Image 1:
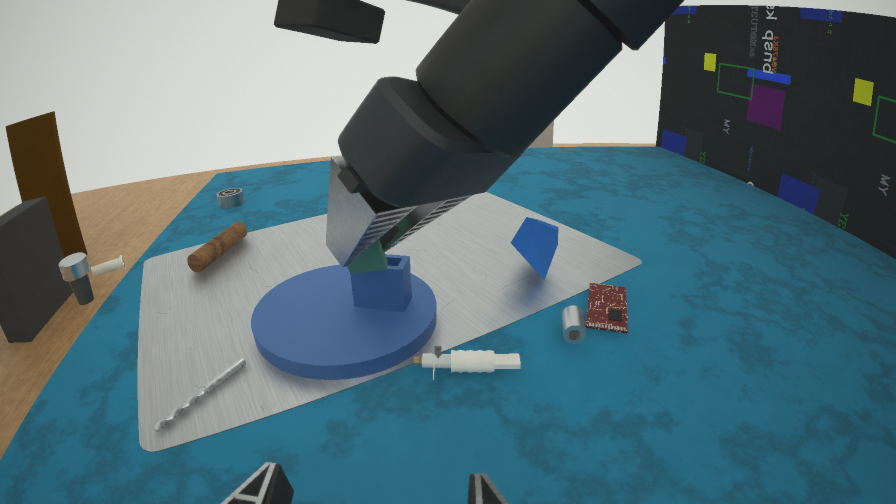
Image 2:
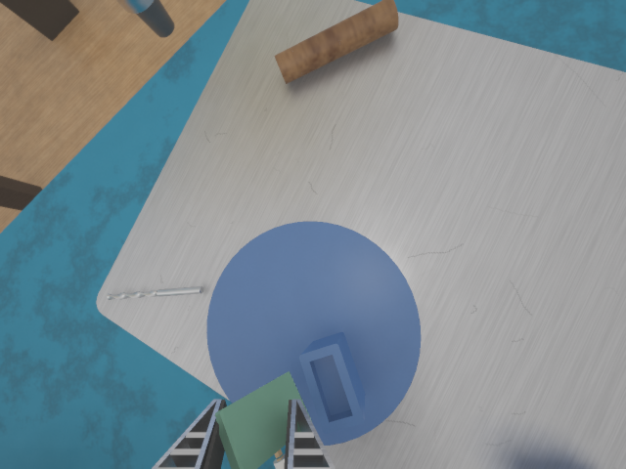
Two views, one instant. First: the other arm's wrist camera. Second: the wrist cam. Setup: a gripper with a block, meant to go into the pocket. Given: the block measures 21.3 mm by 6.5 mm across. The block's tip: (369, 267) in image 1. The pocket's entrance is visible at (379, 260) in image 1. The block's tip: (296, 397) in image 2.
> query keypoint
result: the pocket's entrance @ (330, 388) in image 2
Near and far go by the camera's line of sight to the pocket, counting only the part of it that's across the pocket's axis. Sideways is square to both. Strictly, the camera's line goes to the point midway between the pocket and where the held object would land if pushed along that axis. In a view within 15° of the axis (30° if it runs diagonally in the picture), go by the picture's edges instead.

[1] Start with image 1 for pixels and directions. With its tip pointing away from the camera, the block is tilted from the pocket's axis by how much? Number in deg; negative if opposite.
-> 27.6
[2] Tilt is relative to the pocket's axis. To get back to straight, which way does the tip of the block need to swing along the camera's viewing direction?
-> Toward the camera
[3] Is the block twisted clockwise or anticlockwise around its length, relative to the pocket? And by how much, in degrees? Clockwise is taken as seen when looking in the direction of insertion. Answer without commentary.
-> Anticlockwise, 12.8 degrees
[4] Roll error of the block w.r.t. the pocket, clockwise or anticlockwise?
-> Anticlockwise
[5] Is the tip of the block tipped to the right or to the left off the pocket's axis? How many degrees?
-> Right, 11.2 degrees
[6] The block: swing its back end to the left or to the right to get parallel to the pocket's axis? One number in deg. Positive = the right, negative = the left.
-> 11.2
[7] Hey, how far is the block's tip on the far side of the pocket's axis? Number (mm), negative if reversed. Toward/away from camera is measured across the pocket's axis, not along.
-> -13.1
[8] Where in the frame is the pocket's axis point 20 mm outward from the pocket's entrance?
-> (377, 229)
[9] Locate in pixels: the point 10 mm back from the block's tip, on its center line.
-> (364, 257)
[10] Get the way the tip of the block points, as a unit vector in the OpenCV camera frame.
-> [0.11, 0.58, 0.81]
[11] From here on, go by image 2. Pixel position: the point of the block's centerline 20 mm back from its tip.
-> (260, 422)
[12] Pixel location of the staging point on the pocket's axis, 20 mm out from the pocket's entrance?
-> (323, 408)
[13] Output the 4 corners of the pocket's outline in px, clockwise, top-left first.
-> (309, 361), (332, 354), (353, 415), (328, 422)
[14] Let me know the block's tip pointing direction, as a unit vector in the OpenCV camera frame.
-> [0.63, -0.05, 0.78]
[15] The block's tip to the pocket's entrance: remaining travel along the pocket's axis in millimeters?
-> 2.6 mm
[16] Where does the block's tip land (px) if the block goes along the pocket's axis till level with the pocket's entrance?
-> (298, 394)
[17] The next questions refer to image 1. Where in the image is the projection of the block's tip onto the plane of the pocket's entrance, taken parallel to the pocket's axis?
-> (369, 271)
